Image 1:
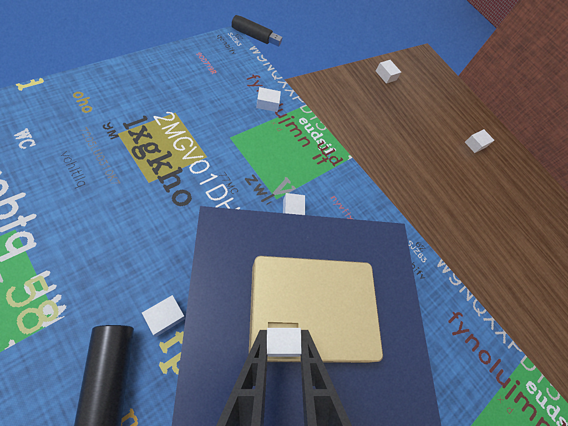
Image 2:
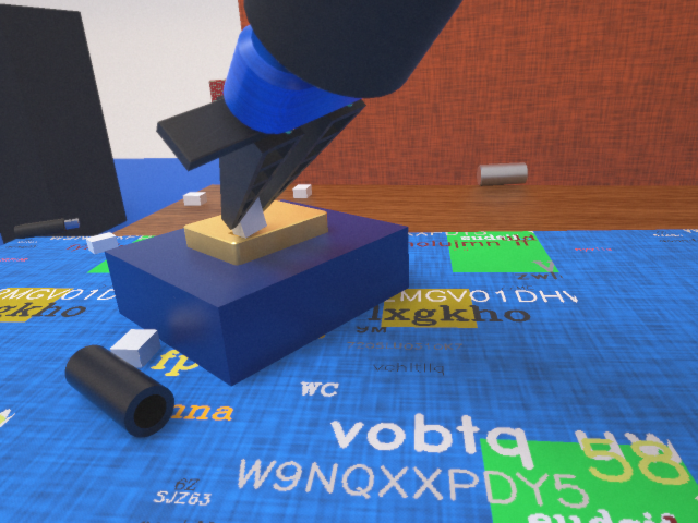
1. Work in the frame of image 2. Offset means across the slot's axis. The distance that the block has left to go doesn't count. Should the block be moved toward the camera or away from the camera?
away from the camera
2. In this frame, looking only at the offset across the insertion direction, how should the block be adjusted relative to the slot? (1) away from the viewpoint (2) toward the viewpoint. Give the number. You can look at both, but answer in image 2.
1
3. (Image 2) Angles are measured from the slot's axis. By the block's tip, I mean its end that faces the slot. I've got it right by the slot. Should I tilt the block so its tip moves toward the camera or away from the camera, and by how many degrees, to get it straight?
Tip toward the camera, 6°
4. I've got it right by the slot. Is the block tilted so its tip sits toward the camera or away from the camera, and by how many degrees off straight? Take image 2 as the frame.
Tip away from the camera, 6°
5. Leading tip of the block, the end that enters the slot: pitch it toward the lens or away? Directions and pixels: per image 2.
Toward the lens
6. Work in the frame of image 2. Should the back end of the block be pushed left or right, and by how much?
Right, 9°
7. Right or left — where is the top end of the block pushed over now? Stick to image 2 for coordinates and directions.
It is pushed over to the left.
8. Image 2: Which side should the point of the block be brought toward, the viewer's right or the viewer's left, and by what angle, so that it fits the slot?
The viewer's left, 9°
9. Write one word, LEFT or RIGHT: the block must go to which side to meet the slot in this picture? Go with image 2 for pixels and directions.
LEFT
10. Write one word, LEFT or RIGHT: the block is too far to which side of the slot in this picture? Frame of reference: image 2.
RIGHT
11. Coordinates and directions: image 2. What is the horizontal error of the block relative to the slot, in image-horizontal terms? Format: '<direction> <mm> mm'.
right 2.9 mm
